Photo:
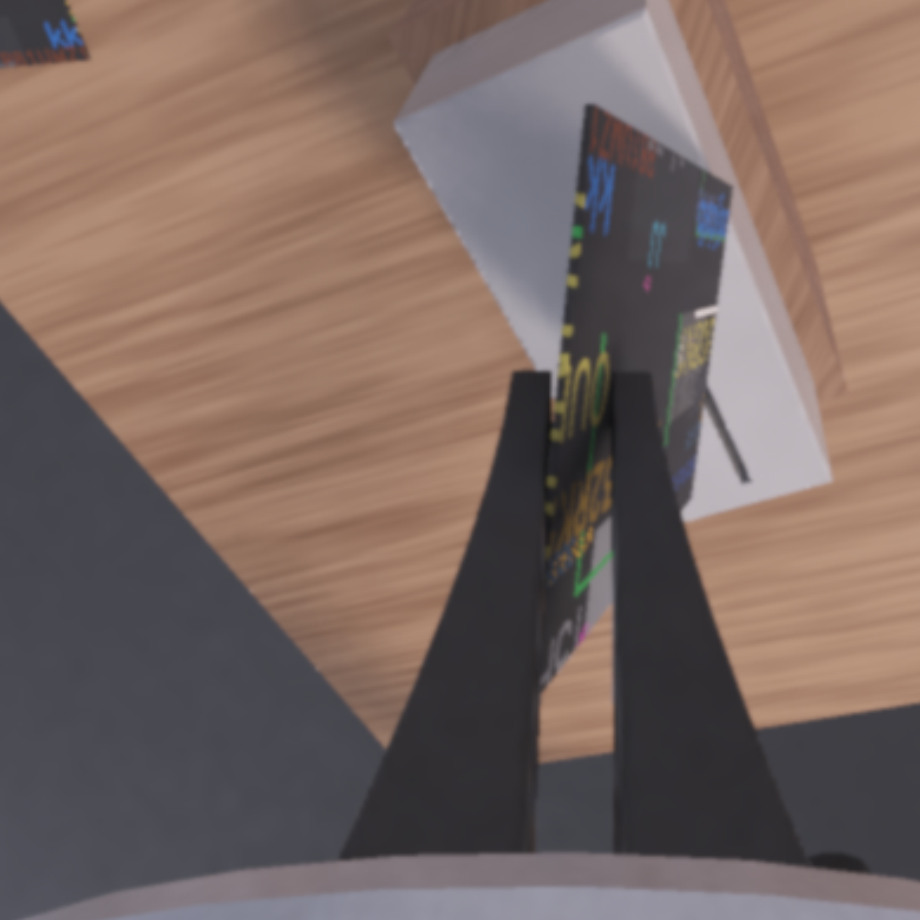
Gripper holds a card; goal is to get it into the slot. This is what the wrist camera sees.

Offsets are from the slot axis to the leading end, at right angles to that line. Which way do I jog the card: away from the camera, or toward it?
away
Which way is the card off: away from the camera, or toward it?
toward
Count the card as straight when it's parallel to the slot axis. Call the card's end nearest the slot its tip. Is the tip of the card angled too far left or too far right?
Too far right
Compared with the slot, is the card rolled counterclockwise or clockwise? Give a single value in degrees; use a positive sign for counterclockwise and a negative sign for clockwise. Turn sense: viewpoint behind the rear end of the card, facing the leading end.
-26
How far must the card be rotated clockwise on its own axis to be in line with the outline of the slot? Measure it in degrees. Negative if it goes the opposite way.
-26
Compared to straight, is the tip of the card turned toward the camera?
No
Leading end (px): x=709, y=347
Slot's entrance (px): x=700, y=384
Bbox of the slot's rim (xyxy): [640, 265, 751, 484]
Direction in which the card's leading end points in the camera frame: [0.28, -0.17, 0.95]
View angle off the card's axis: 10°
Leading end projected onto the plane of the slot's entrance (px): x=707, y=306
